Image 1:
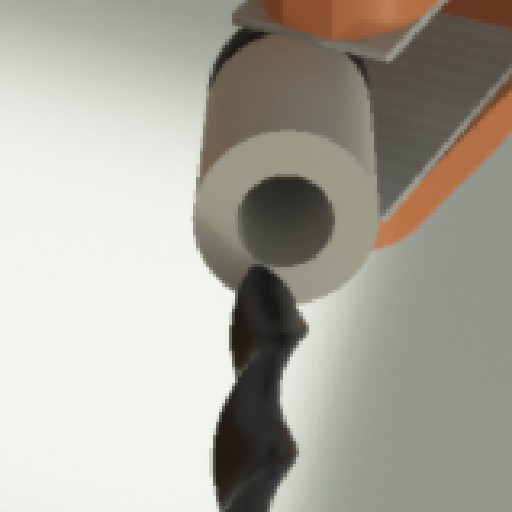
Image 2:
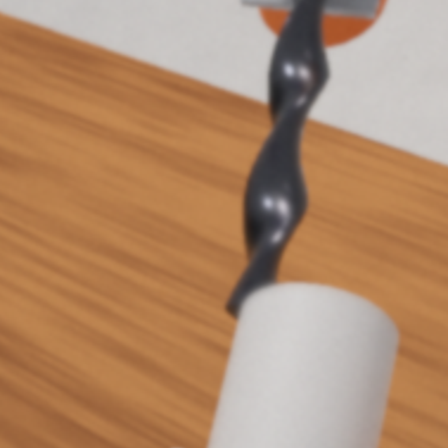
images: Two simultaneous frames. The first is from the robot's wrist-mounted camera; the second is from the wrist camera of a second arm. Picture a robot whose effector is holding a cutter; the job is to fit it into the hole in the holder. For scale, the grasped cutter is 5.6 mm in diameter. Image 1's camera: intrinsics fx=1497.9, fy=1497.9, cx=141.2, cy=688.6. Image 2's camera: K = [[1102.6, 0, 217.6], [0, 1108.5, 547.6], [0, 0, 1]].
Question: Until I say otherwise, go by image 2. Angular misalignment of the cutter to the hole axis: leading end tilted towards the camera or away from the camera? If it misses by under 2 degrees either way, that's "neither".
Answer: towards
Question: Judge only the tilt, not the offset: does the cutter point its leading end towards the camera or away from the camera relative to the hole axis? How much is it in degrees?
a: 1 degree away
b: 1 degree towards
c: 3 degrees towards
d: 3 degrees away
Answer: c
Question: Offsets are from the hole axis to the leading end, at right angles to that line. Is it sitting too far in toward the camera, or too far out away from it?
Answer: Too far out away from it
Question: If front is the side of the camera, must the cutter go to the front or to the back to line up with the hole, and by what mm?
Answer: To the front, 1.4 mm.
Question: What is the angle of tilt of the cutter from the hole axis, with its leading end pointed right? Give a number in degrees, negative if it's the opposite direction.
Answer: 3
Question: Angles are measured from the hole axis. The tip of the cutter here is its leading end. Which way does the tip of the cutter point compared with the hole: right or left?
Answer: Right
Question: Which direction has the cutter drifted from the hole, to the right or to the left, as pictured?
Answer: It has drifted to the left.
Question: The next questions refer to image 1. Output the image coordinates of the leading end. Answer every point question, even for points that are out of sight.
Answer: (273, 295)
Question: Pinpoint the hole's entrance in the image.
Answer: (284, 222)
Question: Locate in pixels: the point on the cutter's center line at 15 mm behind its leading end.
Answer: (258, 421)
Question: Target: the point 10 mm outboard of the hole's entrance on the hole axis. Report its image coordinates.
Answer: (283, 293)
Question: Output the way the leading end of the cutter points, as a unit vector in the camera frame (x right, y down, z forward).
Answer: [0.12, -0.72, 0.68]
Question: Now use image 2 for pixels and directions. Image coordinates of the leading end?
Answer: (254, 319)
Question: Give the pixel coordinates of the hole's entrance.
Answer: (319, 328)
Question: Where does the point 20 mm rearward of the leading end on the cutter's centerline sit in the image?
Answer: (290, 122)
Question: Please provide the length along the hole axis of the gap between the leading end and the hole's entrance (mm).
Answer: 0.3
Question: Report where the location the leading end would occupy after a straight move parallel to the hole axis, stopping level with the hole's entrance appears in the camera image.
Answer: (254, 322)
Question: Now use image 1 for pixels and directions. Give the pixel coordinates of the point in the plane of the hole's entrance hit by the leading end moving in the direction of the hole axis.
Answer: (273, 293)
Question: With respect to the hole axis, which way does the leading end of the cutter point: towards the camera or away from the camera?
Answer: towards
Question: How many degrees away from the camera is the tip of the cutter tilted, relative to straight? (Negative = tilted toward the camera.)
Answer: -3°
